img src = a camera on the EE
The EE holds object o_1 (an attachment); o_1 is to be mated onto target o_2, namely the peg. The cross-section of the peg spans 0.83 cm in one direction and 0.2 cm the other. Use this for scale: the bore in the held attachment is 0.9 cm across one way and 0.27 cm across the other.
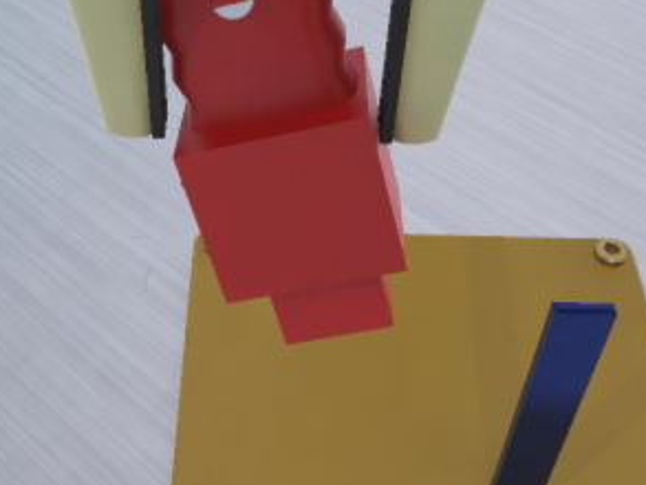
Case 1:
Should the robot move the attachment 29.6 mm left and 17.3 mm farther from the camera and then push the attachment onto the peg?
No. That move goes the wrong way. Swing the attachment's top 20 deg right and 8 deg closer to the camera, pivoting on its leading end. Move the attachment 29.6 mm right and 17.3 mm farther from the camera. Then guide it straight on.

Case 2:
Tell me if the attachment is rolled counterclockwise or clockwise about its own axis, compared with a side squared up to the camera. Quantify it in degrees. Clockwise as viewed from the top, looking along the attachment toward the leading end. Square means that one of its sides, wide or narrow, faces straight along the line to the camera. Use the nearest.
Clockwise, 10 deg

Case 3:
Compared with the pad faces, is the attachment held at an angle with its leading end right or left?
Right
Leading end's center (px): (339, 318)
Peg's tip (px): (585, 305)
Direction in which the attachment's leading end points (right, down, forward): [0.26, 0.83, 0.49]
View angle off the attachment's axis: 51 deg
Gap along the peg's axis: 6.0 mm
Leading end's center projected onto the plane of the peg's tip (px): (336, 346)
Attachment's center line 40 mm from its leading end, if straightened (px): (365, 68)
